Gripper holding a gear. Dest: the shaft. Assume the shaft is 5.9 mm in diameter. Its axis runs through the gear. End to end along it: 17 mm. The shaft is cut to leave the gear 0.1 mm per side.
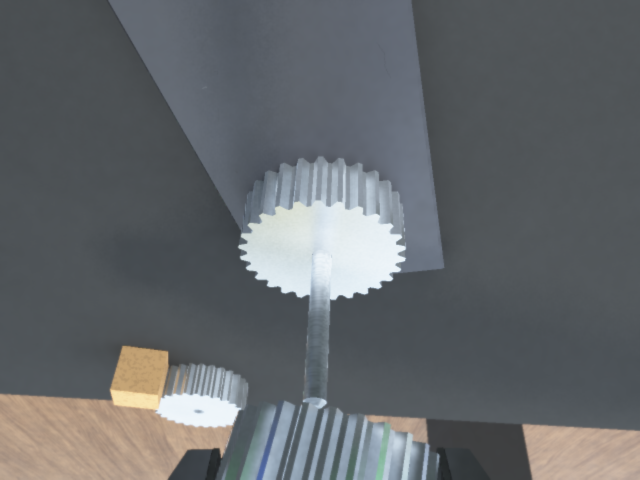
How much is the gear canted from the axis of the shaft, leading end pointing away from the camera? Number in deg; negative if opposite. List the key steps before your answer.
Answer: If it were straight, the gear would be seen about 73° from end-on
It's seen about 74° from end-on
Its tail end leans 74 - 73 = 1° away from the camera, so its leading end points toward the camera
Final answer: -1
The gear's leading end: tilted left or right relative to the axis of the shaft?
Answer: Right
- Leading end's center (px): (336, 445)
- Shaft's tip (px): (314, 407)
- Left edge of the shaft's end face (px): (308, 407)
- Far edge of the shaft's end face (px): (314, 409)
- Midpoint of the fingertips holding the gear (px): (328, 455)
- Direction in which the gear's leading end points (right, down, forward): [0.23, -0.78, 0.59]
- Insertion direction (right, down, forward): [0.04, -0.79, 0.61]
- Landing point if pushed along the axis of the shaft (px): (336, 409)
